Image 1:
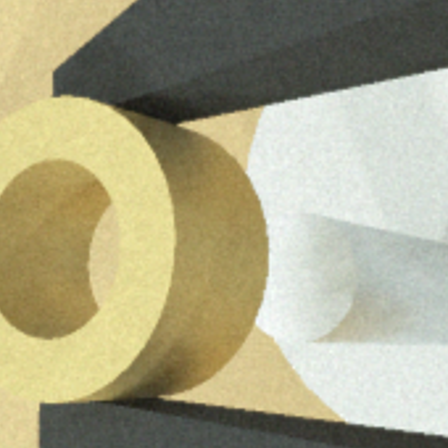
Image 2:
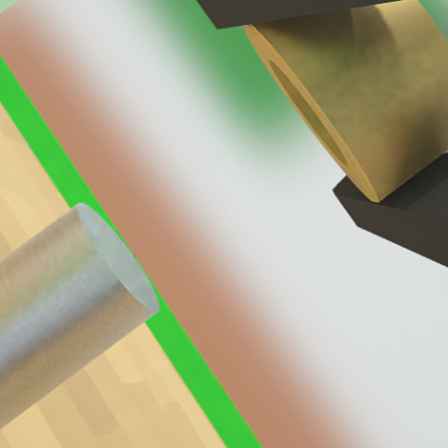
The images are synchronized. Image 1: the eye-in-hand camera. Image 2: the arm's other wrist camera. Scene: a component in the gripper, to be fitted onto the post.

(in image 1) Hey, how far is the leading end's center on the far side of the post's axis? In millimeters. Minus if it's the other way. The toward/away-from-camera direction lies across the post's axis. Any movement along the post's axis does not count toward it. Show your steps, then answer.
Image 1: leading end at (151, 261), post at (296, 277)
Image 2: leading end at (308, 113), post at (119, 256)
Let g be the gap along the axis, d the offset away from image 1's camera, and s the offset downward in image 1
s ≈ 0.1 mm
In image 1 it looks 14.4 mm out along the axis: 0.47 g + 0.88 d = 14.4
In image 2 it looks 27.8 mm out along the axis: 0.98 g + 0.18 d - 0.04 s = 27.8
Solving: g = 28.1 mm, d = 1.3 mm
Answer: 1.3

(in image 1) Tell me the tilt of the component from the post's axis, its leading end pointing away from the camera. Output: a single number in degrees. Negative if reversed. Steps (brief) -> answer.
If it were straight, the component would be seen about 36° from end-on
It's seen about 36° from end-on
Its rear end leans 36 - 36 = 0°
Answer: 0

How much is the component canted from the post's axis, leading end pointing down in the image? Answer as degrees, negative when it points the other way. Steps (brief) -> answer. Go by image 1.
Leading end at (151, 261)
10 mm back along its center line: (88, 253)
If it were straight, that would be at (88, 253)
The difference has a component of 0.0 px down in the image
At about 10.72 px/mm, that's 0.0 / 10.72 = 0.0 mm
Its rear end leans asin(0.0 / 10) = 0° that way
Answer: 0
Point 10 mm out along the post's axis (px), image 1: (254, 272)
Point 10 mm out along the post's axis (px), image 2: (188, 205)
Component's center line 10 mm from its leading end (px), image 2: (373, 64)
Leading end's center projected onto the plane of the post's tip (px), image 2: (118, 252)
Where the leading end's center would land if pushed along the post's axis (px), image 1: (286, 277)
